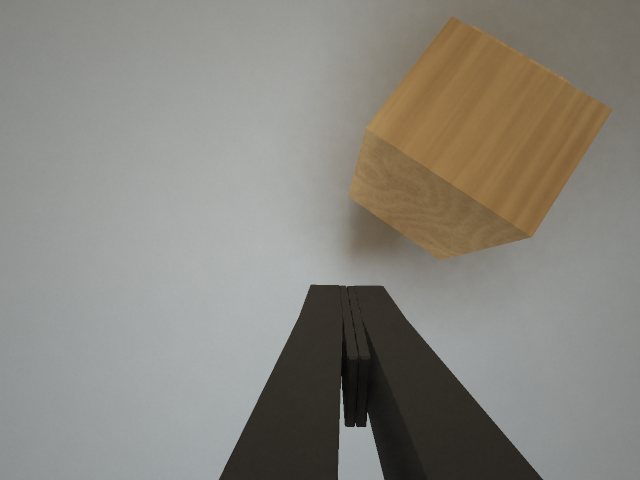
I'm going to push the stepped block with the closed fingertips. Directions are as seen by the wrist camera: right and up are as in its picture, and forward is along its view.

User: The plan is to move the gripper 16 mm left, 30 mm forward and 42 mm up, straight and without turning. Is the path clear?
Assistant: Yes.

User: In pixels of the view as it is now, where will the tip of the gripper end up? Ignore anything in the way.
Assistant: [303, 200]

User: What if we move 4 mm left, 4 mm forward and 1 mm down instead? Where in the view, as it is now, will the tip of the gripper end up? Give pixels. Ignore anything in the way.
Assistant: [334, 309]

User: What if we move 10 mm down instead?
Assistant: [345, 339]

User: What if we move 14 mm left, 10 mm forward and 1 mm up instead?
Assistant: [307, 301]

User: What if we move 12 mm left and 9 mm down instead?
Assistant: [312, 336]

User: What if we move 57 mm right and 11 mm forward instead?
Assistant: [494, 303]

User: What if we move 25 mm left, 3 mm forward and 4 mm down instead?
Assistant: [274, 320]
